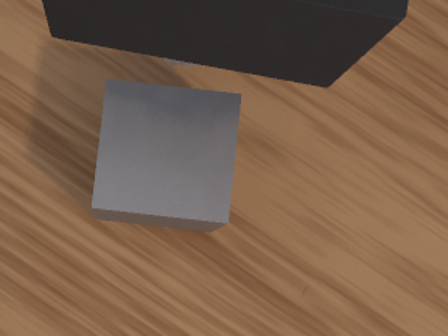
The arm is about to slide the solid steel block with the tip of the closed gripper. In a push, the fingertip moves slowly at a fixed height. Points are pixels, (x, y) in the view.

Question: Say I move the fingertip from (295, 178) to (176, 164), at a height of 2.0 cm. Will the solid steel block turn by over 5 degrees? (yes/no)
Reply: no
